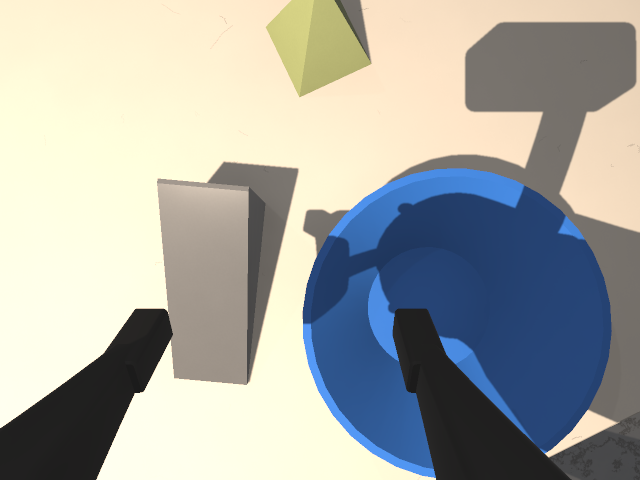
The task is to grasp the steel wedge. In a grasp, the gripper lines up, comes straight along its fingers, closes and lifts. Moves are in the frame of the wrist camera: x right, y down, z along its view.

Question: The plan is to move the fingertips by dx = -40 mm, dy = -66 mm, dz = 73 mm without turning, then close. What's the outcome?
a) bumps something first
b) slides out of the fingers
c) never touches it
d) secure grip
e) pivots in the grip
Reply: c
